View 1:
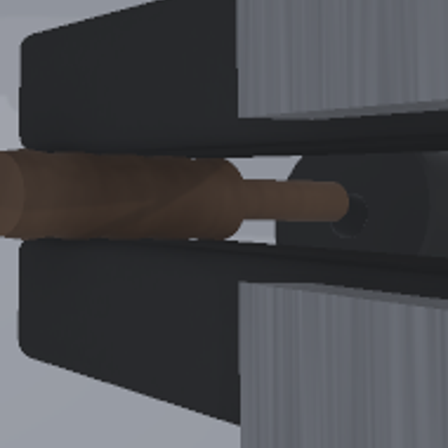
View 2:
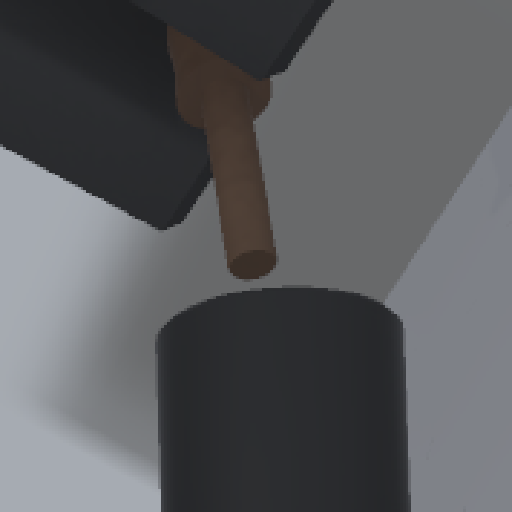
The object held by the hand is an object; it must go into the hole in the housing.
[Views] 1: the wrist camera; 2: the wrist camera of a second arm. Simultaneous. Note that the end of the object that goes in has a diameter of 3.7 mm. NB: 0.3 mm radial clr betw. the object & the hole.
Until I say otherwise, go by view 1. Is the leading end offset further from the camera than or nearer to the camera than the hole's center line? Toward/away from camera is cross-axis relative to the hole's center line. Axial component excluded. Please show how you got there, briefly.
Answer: View 1: leading end at [333, 201], hole at [348, 215]
View 2: leading end at [253, 265], hole at [278, 335]
Let g be the gap along the axis, d the offset away from view 1's camera, and s the offset downward in view 1
s ≈ -0.8 mm
In view 1 it looks 1.6 mm out along the axis: 0.67 g + 0.75 d = 1.6
In view 2 it looks 4.9 mm out along the axis: 0.94 g - 0.11 d - 0.33 s = 4.9
Solving: g = 4.7 mm, d = -2.1 mm
Answer: Nearer
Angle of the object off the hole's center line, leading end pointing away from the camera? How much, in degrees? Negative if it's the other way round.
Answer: +3
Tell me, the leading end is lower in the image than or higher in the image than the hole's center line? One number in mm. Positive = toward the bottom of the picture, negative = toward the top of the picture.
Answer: -0.8
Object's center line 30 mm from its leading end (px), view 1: [78, 195]
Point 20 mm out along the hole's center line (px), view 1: [193, 163]
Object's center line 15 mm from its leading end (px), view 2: [223, 92]
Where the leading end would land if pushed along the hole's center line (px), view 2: [255, 329]
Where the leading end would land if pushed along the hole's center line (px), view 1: [368, 213]
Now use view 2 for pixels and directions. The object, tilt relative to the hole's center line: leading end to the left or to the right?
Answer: Right
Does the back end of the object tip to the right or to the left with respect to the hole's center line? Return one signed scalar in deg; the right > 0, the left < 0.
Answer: -7
